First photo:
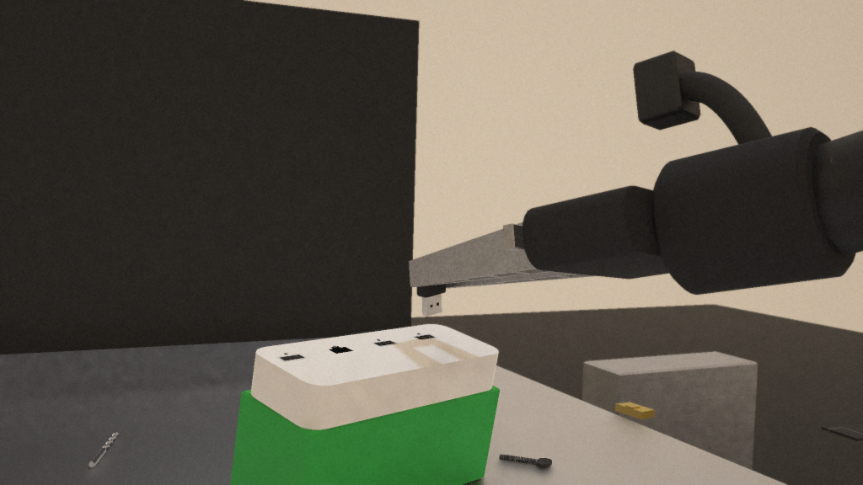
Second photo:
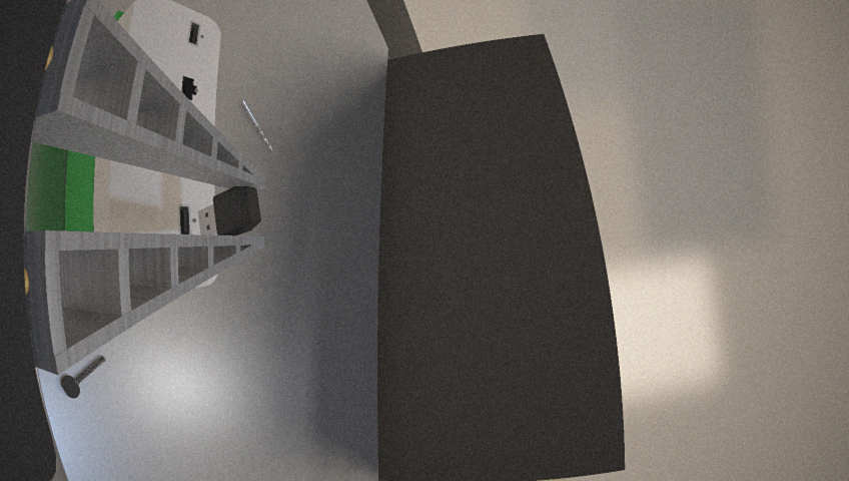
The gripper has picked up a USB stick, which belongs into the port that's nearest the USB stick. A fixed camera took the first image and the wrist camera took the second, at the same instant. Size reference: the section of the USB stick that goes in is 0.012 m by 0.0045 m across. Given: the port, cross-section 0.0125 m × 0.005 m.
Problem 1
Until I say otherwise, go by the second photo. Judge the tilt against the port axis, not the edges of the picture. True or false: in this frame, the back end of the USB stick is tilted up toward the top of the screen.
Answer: True

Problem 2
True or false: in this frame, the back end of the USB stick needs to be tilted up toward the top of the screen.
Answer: False

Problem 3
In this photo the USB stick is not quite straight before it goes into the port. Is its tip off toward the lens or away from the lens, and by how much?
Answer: Toward the lens, 9°

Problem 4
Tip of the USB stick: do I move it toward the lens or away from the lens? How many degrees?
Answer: Away from the lens, 9°

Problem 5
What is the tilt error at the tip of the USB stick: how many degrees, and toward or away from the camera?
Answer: 9° toward the camera

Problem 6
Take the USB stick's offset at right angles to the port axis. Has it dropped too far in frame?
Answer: Yes

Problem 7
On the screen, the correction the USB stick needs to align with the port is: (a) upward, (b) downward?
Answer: (a) upward

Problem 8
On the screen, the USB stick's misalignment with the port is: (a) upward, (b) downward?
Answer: (b) downward
